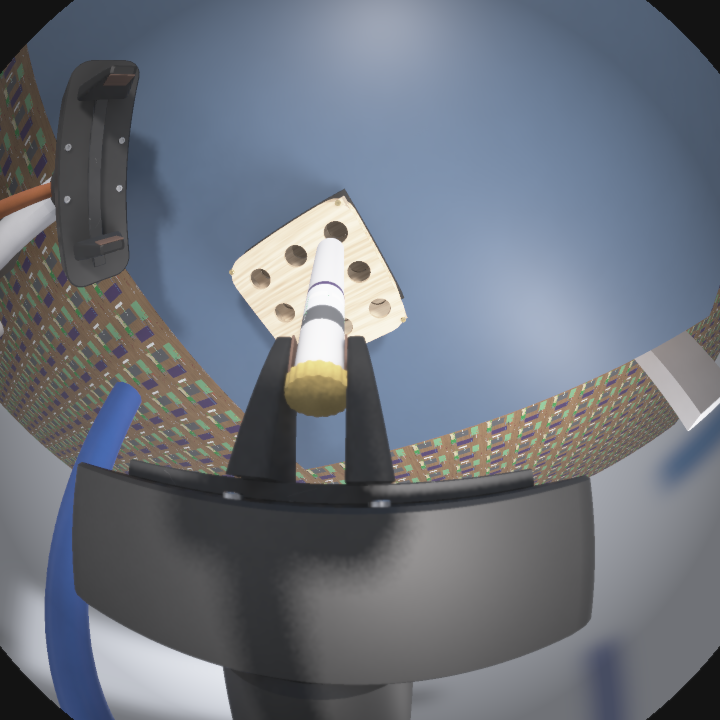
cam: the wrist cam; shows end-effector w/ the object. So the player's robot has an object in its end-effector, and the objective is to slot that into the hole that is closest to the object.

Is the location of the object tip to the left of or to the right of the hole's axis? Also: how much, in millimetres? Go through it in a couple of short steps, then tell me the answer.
Tip at (330, 249), hole at (335, 232)
Gap along the axis ≈ 36.8 mm
Pushed straight in, it lands at (334, 238)
Its miss has a component of 0.9 px left
Scale that way ≈ 1.41 px/mm
Offset = 0.9 / 1.41 = 0.6 mm
Answer: left, 0.6 mm

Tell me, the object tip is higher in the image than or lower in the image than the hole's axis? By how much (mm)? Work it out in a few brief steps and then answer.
Tip at (330, 249), hole at (335, 232)
Gap along the axis ≈ 36.8 mm
Pushed straight in, it lands at (334, 238)
Its miss has a component of 5.6 px toward the bottom of the picture
Scale that way ≈ 1.35 px/mm
Offset = 5.6 / 1.35 = 4.1 mm
Answer: lower, 4.1 mm

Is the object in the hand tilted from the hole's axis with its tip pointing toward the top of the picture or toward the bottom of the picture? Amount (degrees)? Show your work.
Tip at (330, 249)
50 mm back along its center line: (326, 292)
If it were straight, that would be at (320, 275)
The difference has a component of 17.5 px toward the bottom of the picture
At about 2.12 px/mm, that's 17.5 / 2.12 = 8.3 mm
Its rear end leans asin(8.3 / 50) = 10° that way, so its tip points toward the top of the picture
Answer: up, 10°
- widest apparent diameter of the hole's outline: 25 px
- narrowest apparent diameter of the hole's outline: 24 px
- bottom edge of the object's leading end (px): (330, 260)
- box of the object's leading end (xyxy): [318, 238, 342, 260]
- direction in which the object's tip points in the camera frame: [-0.05, -0.70, 0.71]
